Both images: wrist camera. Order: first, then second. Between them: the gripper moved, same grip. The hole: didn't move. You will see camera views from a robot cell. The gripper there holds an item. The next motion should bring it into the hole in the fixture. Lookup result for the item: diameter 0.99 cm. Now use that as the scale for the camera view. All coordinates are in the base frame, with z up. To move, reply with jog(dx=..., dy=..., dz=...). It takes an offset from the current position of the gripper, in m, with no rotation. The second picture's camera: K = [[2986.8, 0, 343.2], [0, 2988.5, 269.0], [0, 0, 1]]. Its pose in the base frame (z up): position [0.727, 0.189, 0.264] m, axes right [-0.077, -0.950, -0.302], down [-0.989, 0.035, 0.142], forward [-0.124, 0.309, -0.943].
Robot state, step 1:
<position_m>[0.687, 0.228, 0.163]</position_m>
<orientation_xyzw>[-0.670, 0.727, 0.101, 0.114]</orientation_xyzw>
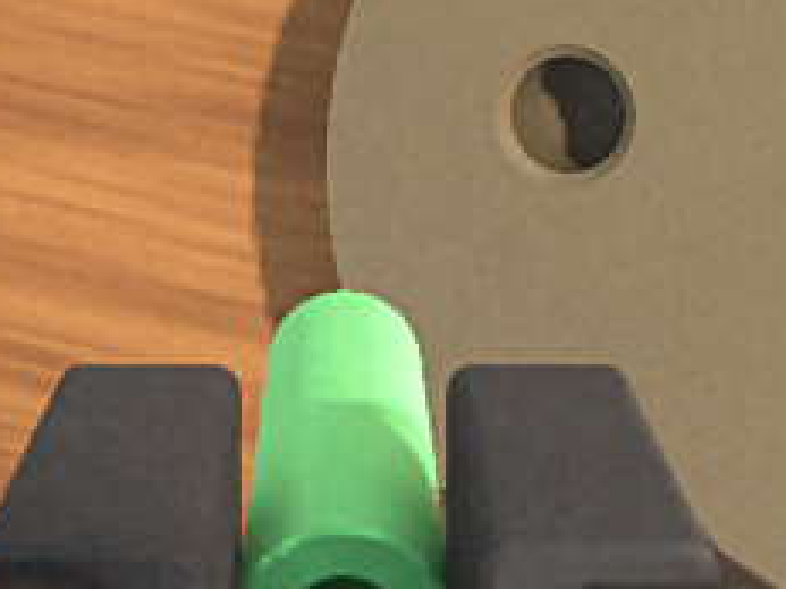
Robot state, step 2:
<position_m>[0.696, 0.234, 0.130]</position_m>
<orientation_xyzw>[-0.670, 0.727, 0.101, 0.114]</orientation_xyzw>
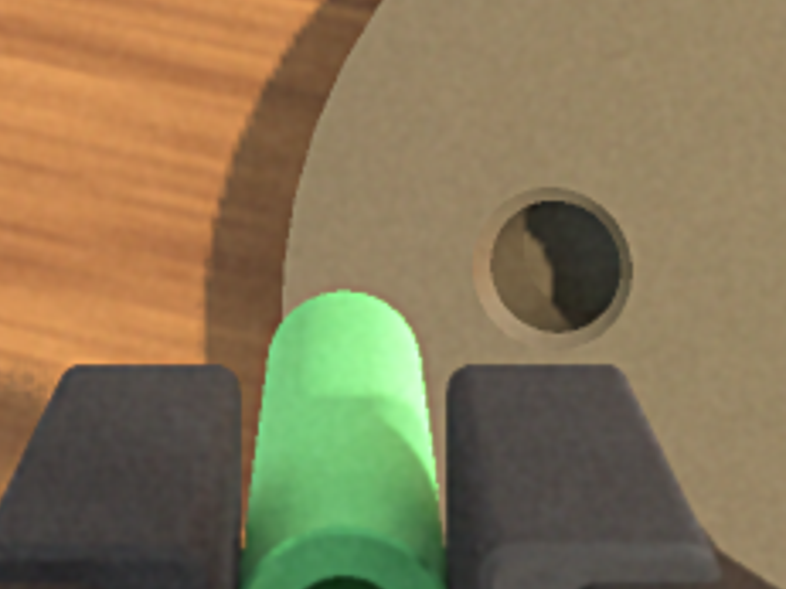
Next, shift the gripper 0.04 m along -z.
jog(dx=0.000, dy=0.000, dz=-0.040)
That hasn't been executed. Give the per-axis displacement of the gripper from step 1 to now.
[0.009, 0.006, -0.033]
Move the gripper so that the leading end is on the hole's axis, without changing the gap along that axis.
jog(dx=0.000, dy=-0.003, dz=0.000)
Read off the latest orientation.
[-0.670, 0.727, 0.101, 0.114]
